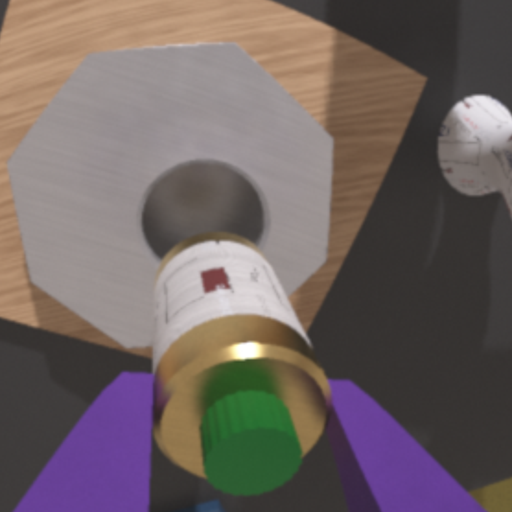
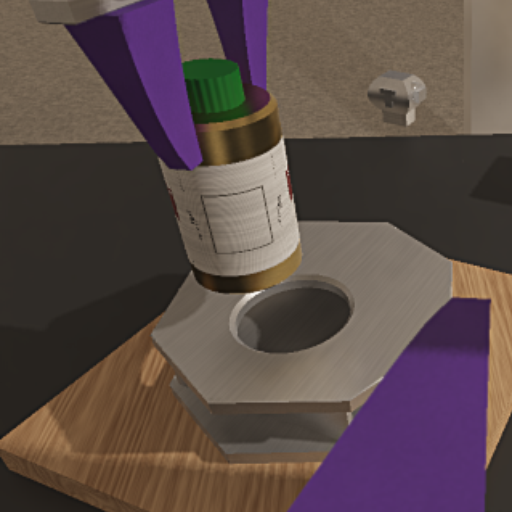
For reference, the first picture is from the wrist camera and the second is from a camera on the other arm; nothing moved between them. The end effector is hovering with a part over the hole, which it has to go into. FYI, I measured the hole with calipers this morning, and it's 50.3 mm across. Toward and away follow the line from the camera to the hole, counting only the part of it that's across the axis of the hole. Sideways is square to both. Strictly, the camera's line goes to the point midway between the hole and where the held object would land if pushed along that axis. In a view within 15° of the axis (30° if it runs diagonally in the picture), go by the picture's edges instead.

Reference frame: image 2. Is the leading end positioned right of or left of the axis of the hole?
left
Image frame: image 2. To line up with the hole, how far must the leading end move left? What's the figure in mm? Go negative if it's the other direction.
-13
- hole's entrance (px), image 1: (203, 225)
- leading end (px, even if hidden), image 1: (213, 286)
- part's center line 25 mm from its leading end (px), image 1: (221, 320)
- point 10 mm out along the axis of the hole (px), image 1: (205, 234)
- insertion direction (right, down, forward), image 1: [-0.02, -0.51, 0.86]
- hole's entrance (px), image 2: (293, 310)
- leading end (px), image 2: (250, 264)
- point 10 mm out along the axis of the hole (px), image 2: (290, 293)
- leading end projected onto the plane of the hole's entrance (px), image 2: (261, 312)
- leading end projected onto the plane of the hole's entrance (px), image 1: (207, 256)
